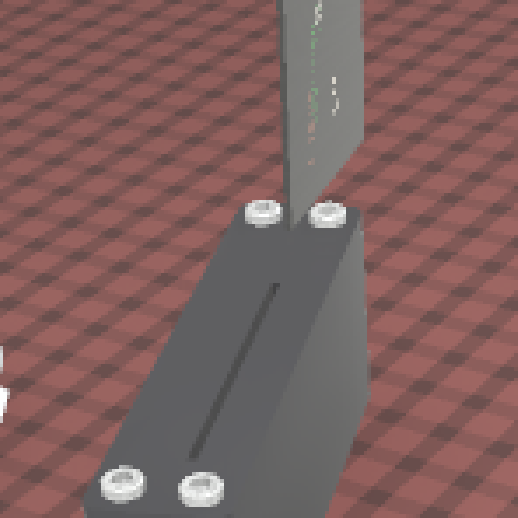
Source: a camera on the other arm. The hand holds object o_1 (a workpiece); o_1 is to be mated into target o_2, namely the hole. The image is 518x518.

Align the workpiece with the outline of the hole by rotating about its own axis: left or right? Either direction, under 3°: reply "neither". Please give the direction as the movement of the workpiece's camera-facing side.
neither
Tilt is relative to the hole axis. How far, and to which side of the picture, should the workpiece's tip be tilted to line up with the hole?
2° to the right
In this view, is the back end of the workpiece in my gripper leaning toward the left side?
No
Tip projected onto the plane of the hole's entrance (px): (338, 357)
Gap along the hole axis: 29.0 mm
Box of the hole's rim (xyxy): [188, 284, 279, 457]
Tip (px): (328, 182)
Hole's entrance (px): (237, 365)
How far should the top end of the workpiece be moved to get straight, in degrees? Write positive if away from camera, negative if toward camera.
-11°
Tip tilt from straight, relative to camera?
11° toward the camera.
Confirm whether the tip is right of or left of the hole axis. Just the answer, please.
Right
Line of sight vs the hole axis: 60°
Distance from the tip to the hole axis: 16.3 mm
